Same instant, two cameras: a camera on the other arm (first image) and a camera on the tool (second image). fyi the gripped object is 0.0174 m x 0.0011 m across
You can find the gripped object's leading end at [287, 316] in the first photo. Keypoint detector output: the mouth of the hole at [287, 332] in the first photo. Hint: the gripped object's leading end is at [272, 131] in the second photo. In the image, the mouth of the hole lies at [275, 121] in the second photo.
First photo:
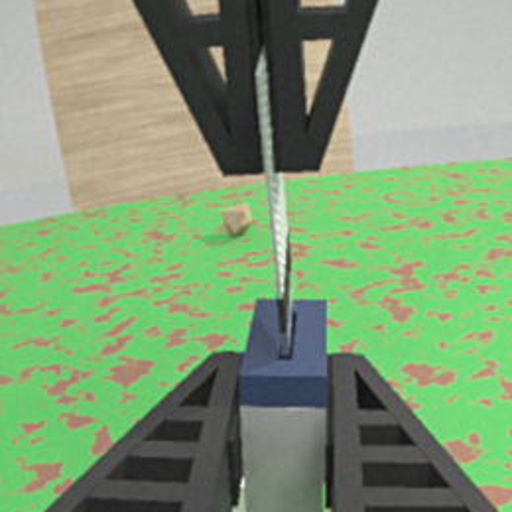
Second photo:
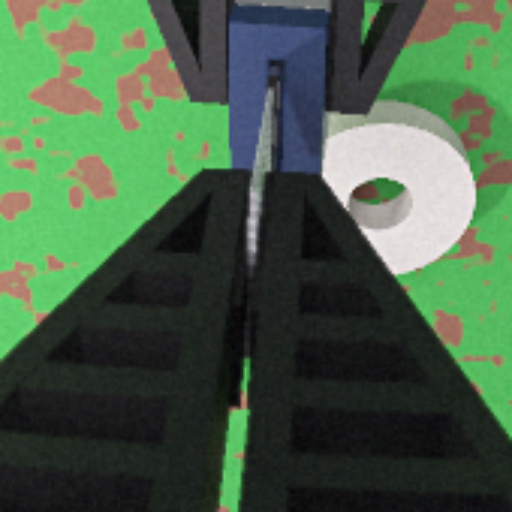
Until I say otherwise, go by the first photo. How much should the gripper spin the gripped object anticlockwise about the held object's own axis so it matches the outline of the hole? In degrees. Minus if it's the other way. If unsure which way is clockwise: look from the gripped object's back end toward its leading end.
0.0
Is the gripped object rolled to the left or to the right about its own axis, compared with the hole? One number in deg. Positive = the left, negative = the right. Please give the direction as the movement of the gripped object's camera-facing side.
0.0
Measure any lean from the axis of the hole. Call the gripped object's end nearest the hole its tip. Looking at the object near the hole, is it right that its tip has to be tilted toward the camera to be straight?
Yes
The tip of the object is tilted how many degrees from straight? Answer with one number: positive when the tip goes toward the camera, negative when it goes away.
-15.2°
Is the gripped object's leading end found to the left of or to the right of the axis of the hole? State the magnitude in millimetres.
0.0 mm
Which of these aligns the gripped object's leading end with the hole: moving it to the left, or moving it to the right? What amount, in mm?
0.0 mm
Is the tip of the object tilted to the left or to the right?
The tip is tilted to the right.
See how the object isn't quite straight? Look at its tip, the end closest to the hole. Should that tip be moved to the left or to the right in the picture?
Left
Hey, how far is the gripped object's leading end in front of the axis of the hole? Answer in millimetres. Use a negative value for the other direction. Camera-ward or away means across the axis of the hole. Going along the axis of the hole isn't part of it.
0.3
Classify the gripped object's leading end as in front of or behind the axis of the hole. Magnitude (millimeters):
0.3 mm in front
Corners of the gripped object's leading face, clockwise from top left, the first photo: [286, 283], [293, 283], [289, 354], [281, 354]
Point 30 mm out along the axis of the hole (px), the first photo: [287, 138]
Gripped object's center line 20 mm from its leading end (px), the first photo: [277, 201]
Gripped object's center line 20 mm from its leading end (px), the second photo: [263, 190]
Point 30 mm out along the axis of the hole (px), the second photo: [244, 275]
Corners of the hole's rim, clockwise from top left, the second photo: [269, 60], [284, 61], [281, 178], [267, 177]
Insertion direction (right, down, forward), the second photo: [0.10, -0.62, 0.78]
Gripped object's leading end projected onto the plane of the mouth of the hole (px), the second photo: [275, 119]
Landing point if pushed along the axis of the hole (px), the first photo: [287, 333]
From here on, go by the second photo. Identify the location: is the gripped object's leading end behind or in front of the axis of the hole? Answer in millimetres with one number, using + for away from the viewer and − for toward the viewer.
-0.3
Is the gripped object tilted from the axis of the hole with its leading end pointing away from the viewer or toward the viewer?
Away
